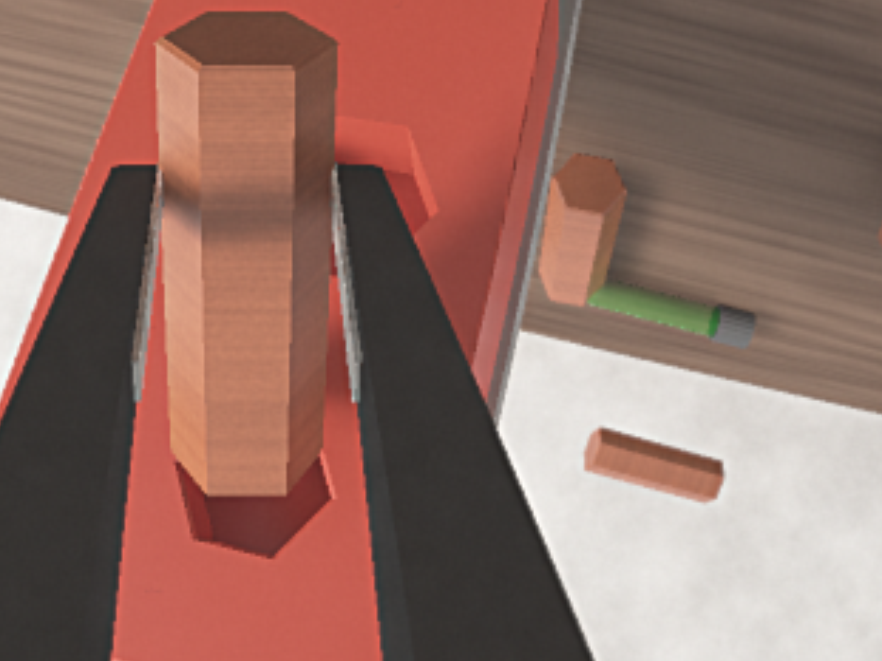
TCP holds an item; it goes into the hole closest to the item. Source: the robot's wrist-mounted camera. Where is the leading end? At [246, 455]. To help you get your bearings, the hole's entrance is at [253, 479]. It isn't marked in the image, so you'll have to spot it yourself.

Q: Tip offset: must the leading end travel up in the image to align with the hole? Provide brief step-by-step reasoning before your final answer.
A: Leading end at [246, 455], hole at [253, 479]
Gap along the axis ≈ 7.8 mm
Pushed straight in, it lands at [256, 470]
Its miss has a component of 8.9 px up in the image
Scale that way ≈ 6.66 px/mm
Offset = 8.9 / 6.66 = 1.3 mm
=> no

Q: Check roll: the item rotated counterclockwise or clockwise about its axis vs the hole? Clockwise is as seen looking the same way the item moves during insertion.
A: counterclockwise

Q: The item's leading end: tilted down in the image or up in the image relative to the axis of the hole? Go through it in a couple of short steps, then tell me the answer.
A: Leading end at [246, 455]
50 mm back along its center line: [246, 123]
If it were straight, that would be at [155, 309]
The difference has a component of 215.4 px up in the image
At about 8.07 px/mm, that's 215.4 / 8.07 = 26.7 mm
Its rear end leans asin(26.7 / 50) = 32° that way, so its leading end points down in the image
=> down

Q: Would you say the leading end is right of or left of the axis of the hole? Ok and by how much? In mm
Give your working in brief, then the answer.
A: Leading end at [246, 455], hole at [253, 479]
Gap along the axis ≈ 7.8 mm
Pushed straight in, it lands at [256, 470]
Its miss has a component of 2.9 px right
Scale that way ≈ 6.91 px/mm
Offset = 2.9 / 6.91 = 0.4 mm
=> right, 0.4 mm
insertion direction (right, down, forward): [0.19, 0.50, 0.84]
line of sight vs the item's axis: 50°
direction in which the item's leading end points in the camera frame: [0.00, 0.89, 0.45]
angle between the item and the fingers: 90°
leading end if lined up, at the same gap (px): [243, 464]
